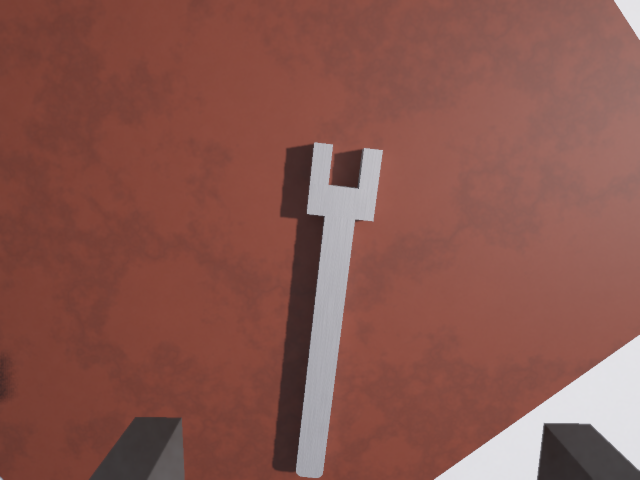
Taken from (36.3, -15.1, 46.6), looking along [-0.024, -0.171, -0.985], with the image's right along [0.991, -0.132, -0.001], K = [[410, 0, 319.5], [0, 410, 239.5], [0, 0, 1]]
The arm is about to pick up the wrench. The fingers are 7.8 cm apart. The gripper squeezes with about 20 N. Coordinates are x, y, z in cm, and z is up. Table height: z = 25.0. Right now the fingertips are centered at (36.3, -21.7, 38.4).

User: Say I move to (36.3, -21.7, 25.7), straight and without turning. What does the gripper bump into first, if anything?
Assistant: Nothing

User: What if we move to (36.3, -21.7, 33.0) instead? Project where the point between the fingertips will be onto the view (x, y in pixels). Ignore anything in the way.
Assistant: (345, 356)

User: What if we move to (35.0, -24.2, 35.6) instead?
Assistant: (319, 477)
